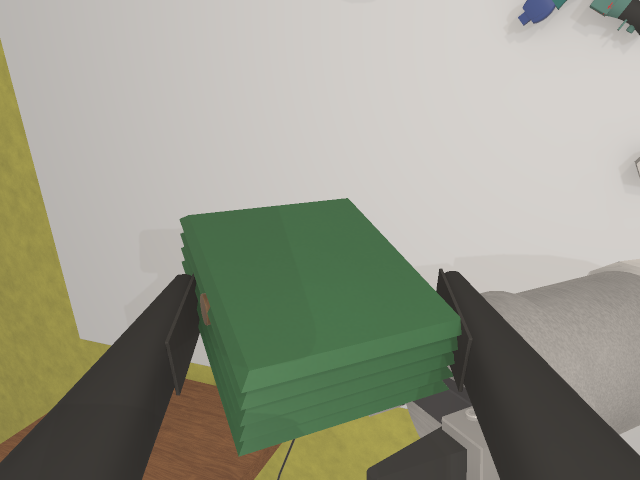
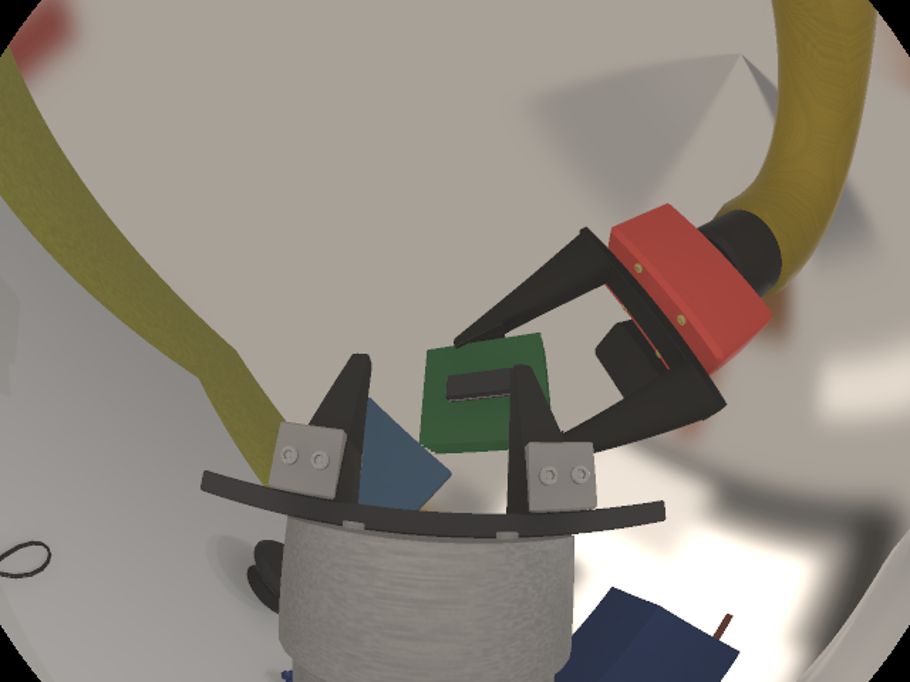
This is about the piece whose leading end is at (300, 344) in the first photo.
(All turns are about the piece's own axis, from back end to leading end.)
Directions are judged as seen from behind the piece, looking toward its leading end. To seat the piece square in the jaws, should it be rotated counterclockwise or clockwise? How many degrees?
clockwise, 23°
